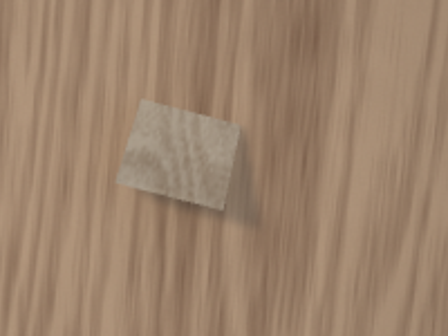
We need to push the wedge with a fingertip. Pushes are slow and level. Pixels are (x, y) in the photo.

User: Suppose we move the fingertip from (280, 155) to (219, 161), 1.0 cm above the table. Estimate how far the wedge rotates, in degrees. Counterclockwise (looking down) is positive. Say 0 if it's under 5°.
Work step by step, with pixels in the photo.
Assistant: In the photo, it goes mostly left.
The center of mass is at (177, 164).
The push's line passes through the center of mass.
Pushing left, through the center of mass, slides it with almost no turn.
Answer: 0
